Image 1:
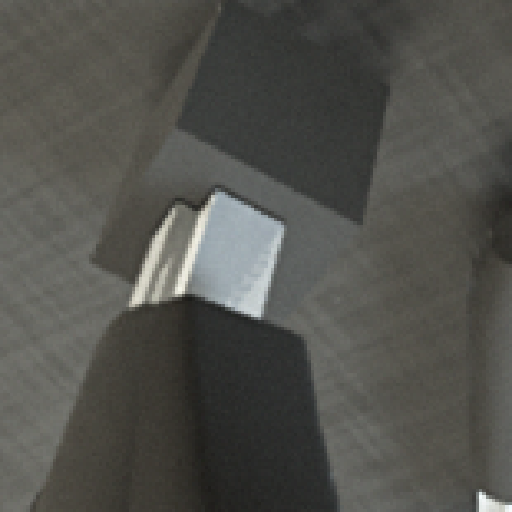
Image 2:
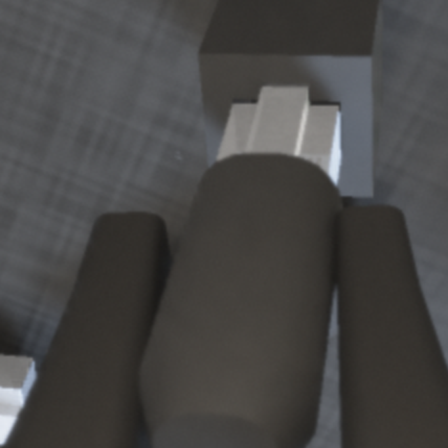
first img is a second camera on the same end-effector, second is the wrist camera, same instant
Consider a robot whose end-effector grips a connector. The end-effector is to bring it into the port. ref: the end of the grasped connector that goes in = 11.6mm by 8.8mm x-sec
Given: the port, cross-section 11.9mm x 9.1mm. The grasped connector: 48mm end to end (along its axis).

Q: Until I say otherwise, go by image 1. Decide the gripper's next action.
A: It's lined up and straight, so guide it straight in.
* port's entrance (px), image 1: [220, 245]
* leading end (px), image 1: [221, 247]
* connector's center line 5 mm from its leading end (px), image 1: [209, 285]
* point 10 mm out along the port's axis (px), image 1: [196, 323]
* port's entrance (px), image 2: [287, 127]
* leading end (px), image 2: [287, 129]
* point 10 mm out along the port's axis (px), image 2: [276, 178]
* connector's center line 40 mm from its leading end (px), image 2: [231, 388]
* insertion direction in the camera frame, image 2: [0.10, -0.52, 0.85]
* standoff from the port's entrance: 0 mm
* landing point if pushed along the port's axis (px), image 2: [287, 128]
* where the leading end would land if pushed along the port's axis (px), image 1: [222, 246]
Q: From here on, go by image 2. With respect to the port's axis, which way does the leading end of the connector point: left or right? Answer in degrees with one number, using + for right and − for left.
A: 0
